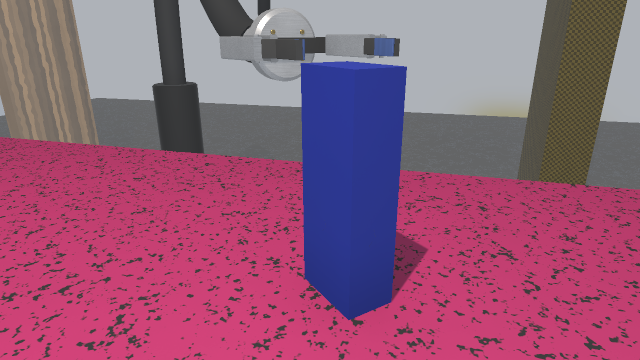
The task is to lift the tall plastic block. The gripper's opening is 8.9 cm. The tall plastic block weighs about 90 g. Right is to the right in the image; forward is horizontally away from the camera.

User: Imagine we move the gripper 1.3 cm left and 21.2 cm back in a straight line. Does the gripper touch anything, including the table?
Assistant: No.
